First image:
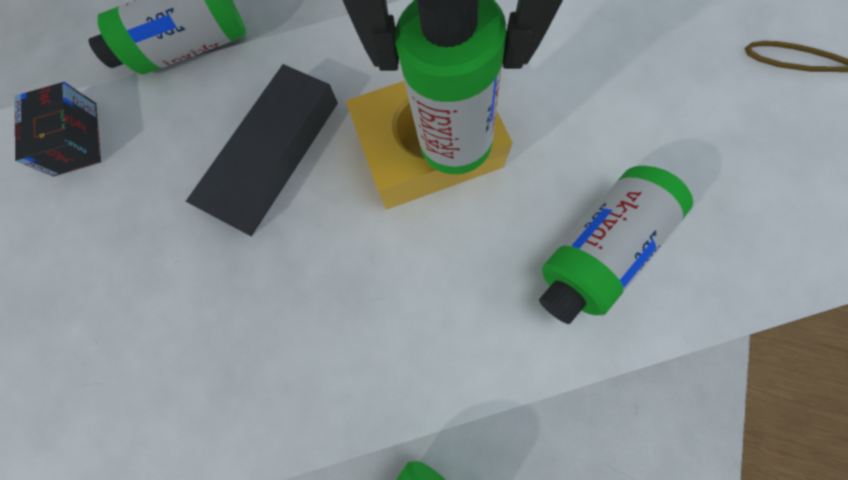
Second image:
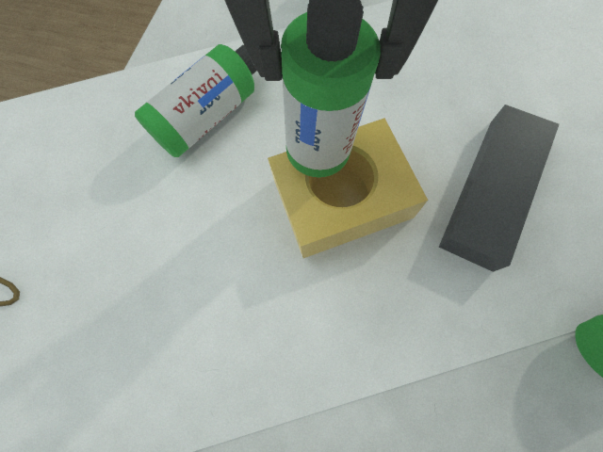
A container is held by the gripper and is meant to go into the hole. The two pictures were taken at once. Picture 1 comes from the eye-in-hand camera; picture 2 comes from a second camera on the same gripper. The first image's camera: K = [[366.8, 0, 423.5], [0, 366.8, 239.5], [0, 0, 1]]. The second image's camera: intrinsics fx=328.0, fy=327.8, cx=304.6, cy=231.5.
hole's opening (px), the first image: (430, 124)
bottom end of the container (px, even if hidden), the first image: (456, 144)
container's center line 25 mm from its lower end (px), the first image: (454, 113)
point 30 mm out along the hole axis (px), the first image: (428, 85)
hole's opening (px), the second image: (341, 175)
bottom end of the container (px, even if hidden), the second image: (317, 150)
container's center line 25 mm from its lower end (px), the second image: (321, 122)
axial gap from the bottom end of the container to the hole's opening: 3.7 mm
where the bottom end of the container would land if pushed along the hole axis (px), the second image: (317, 153)
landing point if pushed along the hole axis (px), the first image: (456, 147)
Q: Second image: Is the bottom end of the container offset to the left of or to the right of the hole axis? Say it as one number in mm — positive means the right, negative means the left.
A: -13.8
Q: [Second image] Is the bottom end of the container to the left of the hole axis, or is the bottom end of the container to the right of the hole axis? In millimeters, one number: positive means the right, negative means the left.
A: -13.8
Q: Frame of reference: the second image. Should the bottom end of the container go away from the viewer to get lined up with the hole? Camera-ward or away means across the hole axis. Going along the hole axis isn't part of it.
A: no
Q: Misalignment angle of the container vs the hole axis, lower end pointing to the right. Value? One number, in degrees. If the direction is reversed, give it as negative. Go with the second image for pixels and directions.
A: -4
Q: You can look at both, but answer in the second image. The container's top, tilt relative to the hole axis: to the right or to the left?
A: right
